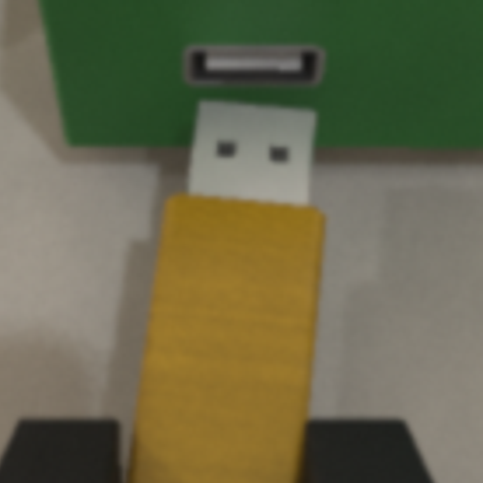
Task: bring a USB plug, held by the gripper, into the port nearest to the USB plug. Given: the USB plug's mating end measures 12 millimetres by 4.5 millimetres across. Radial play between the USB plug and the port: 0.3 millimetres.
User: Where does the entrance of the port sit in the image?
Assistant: [253, 66]
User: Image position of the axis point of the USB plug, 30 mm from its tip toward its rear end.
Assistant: [226, 385]
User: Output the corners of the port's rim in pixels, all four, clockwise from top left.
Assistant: [190, 49], [318, 50], [314, 81], [190, 81]
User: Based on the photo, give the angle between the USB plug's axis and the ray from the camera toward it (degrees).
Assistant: 56°
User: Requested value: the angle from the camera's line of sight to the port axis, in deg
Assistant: 54°
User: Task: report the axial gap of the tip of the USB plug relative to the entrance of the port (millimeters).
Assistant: 3.3 mm
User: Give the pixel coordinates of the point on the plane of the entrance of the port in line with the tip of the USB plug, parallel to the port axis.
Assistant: [257, 90]
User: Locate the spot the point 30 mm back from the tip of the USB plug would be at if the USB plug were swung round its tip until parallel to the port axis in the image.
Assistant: [260, 387]
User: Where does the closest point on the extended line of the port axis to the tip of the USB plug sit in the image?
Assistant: [253, 93]
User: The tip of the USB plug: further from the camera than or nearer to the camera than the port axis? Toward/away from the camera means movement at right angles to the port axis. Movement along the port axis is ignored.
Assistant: further
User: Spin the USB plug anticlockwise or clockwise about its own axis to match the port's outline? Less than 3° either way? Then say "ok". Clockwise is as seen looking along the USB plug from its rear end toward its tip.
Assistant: ok
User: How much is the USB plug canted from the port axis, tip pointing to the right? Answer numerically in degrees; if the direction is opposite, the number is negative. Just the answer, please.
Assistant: 6
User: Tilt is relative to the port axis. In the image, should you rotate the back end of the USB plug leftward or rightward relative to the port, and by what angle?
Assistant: Rightward, 6°
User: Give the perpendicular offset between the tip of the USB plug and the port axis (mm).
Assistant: 4.1 mm
